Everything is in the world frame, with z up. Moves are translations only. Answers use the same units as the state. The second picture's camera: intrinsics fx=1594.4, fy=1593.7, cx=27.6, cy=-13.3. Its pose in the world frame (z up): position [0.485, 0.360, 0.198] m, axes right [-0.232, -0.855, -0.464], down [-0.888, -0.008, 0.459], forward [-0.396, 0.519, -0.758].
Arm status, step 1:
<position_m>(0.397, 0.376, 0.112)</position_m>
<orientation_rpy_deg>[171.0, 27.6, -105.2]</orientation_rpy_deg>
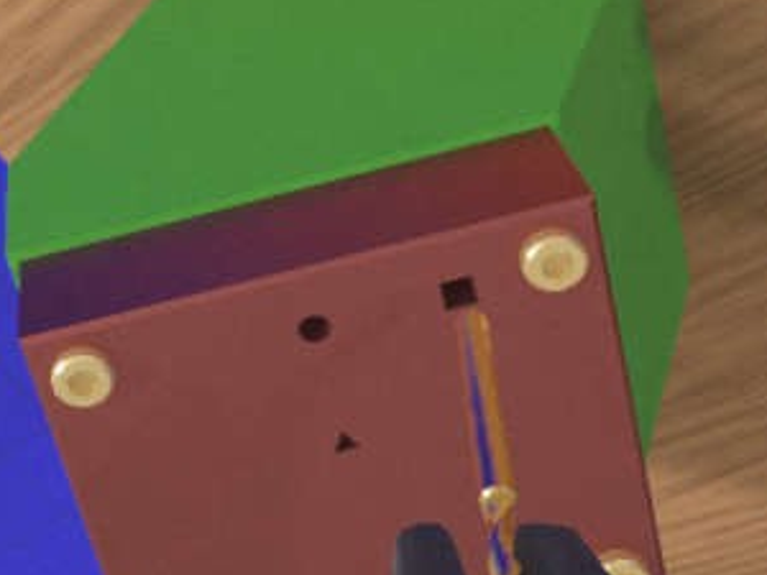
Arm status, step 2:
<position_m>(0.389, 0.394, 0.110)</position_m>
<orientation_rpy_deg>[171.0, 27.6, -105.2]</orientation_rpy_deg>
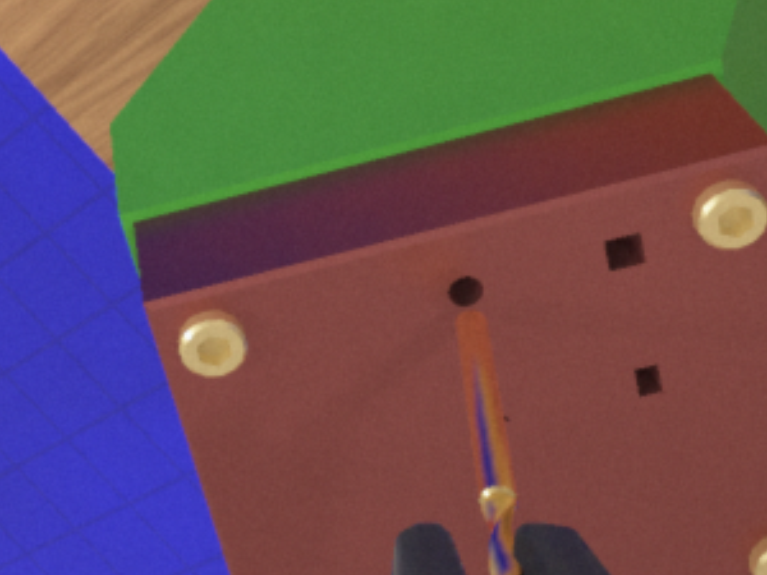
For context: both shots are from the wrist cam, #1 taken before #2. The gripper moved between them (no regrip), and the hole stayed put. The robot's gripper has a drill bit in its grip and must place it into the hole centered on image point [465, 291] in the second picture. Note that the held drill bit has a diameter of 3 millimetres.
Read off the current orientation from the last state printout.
[171.0, 27.6, -105.2]

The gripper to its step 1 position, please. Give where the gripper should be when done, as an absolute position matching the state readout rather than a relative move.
(0.397, 0.376, 0.112)

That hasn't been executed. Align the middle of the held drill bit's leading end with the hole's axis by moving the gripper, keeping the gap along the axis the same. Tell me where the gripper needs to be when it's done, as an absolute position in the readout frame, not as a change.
(0.391, 0.394, 0.110)
